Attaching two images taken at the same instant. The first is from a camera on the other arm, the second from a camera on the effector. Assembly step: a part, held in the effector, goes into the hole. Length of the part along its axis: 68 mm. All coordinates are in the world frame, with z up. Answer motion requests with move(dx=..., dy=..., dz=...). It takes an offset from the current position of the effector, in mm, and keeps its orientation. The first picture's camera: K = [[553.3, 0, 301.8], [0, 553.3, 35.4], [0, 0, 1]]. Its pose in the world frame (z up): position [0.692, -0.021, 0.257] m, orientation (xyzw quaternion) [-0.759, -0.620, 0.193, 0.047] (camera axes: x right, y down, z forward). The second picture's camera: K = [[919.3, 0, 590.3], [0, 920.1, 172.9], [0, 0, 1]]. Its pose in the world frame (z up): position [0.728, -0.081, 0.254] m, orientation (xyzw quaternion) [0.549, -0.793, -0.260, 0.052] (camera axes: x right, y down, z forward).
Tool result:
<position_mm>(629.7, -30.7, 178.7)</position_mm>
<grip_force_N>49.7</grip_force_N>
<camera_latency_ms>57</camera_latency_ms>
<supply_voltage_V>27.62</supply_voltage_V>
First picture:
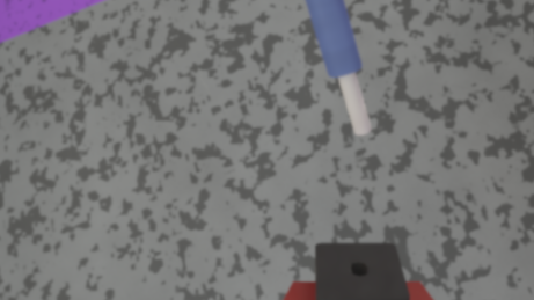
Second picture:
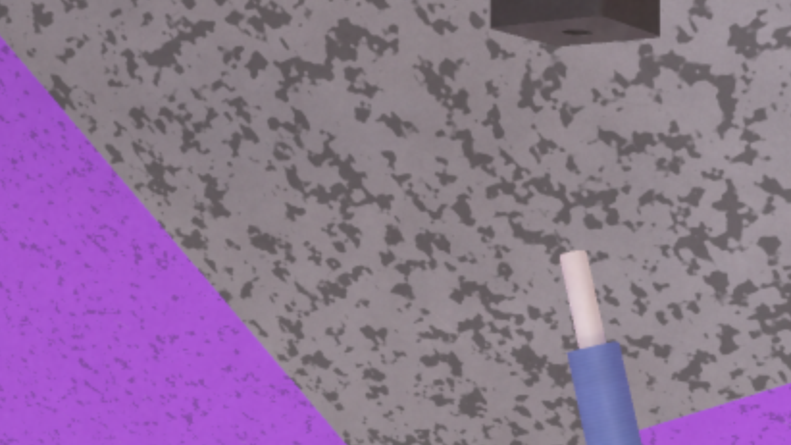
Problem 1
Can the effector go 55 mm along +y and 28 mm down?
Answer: move(dx=0.0, dy=55.0, dz=-28.0)
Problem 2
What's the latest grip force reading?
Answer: 49.7 N
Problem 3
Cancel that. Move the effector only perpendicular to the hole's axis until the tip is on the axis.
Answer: move(dx=-0.8, dy=-0.1, dz=-1.2)
